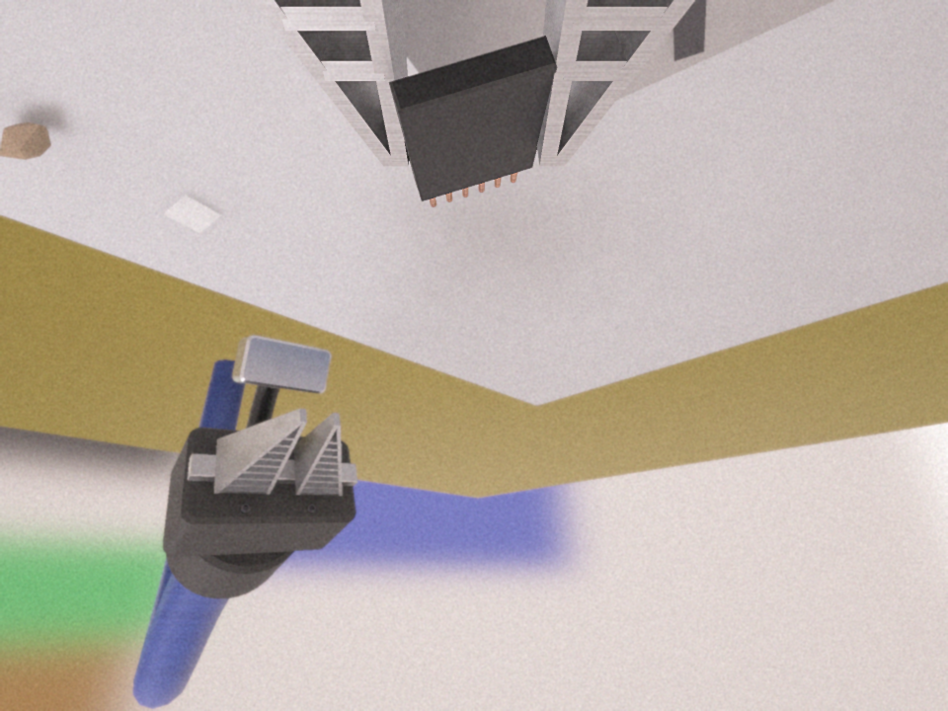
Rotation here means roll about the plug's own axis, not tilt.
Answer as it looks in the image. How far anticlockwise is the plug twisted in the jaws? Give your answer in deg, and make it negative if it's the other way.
18
